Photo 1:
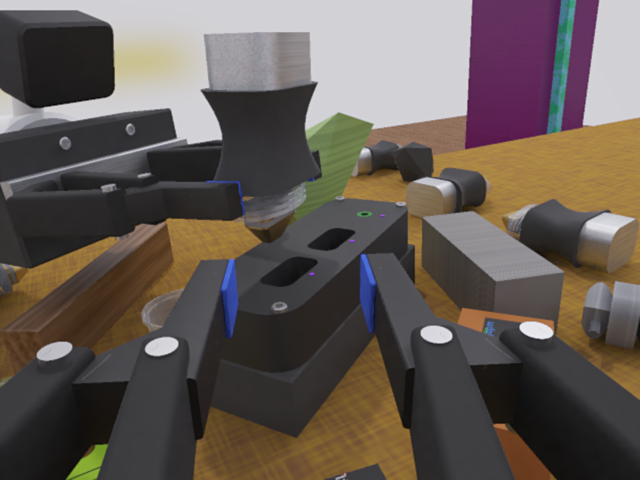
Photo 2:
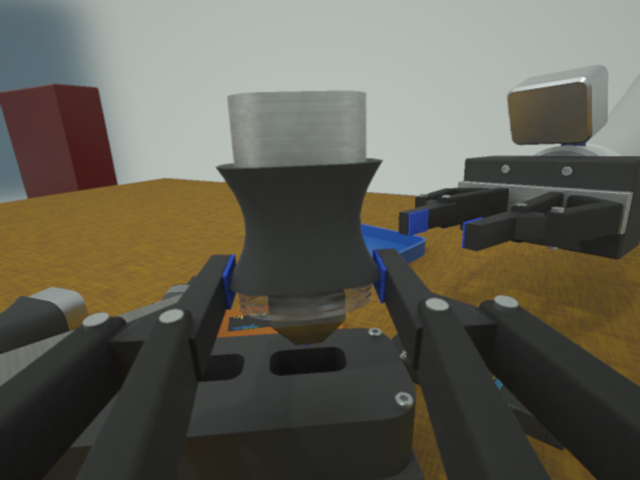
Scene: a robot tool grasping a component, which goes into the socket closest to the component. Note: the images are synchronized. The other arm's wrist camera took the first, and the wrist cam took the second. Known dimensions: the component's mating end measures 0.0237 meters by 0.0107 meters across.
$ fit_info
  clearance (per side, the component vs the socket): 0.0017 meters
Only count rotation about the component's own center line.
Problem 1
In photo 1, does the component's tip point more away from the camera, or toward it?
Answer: Away
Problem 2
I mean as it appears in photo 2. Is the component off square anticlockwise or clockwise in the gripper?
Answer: Anticlockwise
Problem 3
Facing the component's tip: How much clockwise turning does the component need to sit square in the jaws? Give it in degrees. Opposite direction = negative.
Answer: -4.5
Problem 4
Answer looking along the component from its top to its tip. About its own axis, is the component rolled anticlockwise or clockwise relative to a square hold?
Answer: Anticlockwise
